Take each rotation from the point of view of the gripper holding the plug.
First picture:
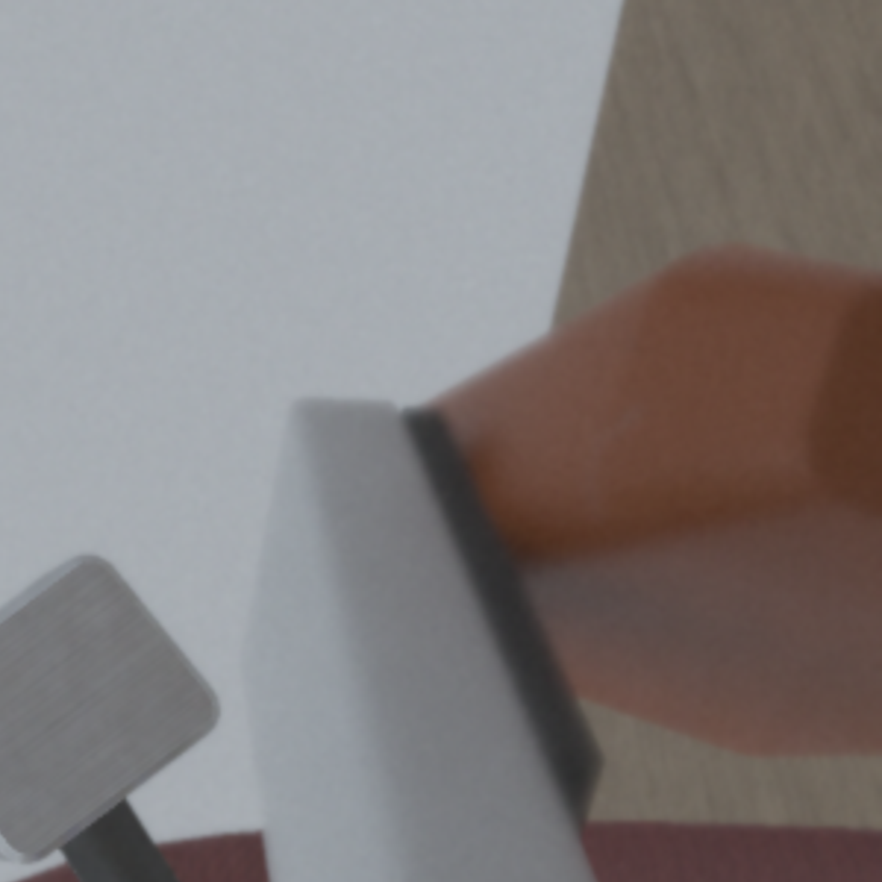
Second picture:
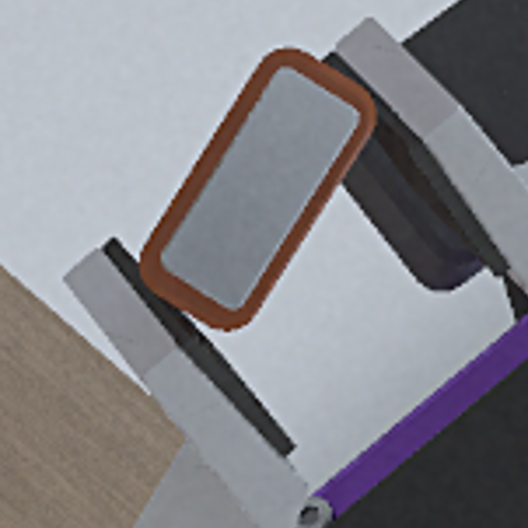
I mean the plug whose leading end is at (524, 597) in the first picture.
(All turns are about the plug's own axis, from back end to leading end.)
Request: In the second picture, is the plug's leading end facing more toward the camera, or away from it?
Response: toward

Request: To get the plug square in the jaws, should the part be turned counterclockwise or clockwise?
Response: counterclockwise

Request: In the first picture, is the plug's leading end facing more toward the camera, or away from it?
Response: away
